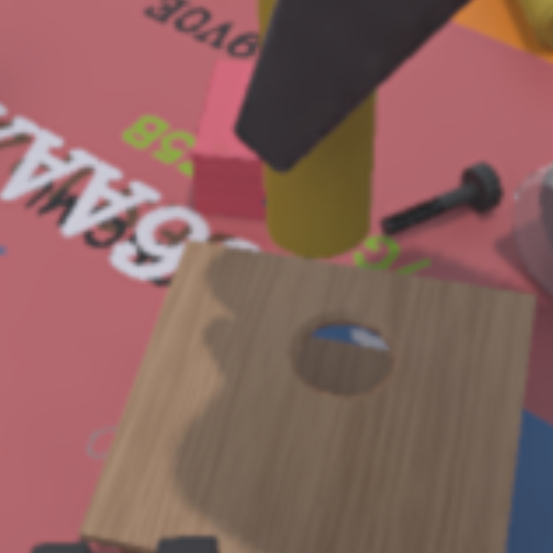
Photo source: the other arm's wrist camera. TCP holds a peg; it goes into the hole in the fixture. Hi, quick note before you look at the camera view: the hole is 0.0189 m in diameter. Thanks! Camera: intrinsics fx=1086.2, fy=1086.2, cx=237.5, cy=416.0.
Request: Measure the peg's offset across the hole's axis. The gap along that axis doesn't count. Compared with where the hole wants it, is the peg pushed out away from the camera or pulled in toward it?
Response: Pushed out
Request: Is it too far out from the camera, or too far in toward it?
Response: Too far out from the camera, 6 mm.
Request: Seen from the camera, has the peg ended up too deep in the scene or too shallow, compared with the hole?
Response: Too deep
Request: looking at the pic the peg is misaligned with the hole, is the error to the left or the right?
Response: to the left
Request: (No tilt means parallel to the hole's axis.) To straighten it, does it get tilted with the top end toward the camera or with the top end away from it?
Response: Top toward
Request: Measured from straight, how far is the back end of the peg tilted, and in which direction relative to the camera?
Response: 7°, away from the camera
